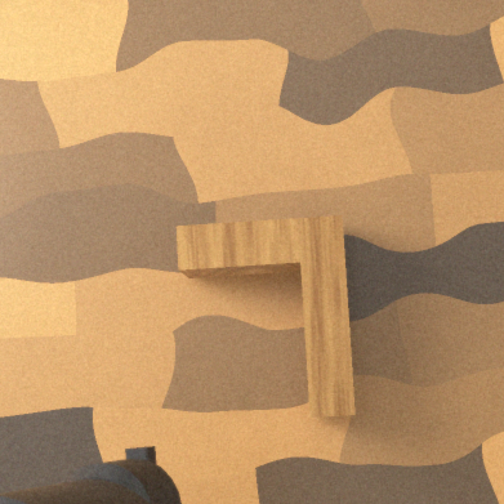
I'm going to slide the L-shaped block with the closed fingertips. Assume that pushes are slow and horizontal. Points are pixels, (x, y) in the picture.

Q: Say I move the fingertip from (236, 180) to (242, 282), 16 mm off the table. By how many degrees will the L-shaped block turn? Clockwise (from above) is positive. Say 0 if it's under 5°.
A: -24
